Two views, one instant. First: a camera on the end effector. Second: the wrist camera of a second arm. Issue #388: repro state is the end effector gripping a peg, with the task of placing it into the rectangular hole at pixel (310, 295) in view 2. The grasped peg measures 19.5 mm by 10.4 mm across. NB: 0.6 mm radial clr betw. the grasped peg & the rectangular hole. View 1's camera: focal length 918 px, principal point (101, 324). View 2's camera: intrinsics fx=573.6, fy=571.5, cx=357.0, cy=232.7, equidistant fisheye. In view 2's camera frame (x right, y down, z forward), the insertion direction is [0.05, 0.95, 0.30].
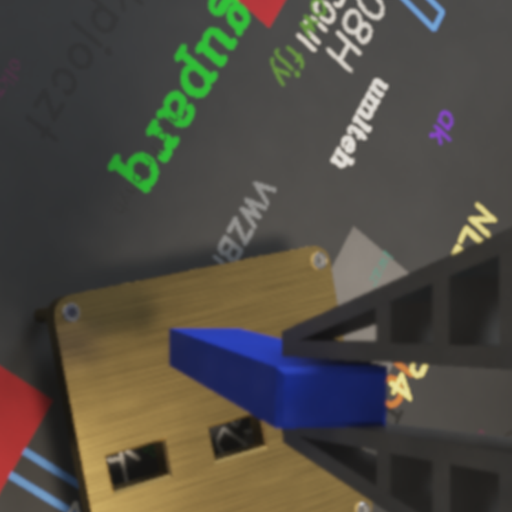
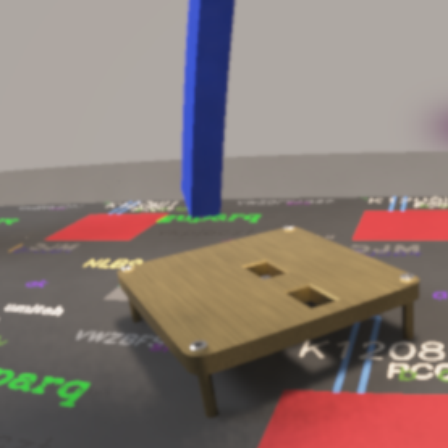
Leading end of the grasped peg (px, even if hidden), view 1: (202, 346)
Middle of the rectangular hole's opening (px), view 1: (139, 466)
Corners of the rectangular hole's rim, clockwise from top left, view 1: (107, 456), (163, 441), (169, 475), (114, 491)
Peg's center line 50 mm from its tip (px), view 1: (249, 364)
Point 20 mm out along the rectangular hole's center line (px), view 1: (168, 474)
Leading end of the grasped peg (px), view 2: (200, 204)
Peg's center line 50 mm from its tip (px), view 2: (206, 67)
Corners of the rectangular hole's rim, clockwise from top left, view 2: (285, 291), (309, 284), (337, 299), (312, 307)
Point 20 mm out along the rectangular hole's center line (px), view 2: (306, 247)
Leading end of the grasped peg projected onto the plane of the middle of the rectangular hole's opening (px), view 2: (215, 316)
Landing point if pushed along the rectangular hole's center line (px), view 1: (134, 346)

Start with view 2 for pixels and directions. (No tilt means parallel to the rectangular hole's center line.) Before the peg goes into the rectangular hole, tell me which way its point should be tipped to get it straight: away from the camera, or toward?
Toward

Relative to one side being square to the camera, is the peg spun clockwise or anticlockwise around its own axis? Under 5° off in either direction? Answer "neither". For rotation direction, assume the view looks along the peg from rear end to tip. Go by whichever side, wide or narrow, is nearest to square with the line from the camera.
Anticlockwise

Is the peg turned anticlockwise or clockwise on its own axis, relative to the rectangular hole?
Clockwise

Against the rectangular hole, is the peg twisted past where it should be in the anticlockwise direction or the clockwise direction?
clockwise

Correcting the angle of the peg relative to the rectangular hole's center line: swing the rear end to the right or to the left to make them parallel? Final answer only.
Left

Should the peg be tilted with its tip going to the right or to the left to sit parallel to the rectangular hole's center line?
Right

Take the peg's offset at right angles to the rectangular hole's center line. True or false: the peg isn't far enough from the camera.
True

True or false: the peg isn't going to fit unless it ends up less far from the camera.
False
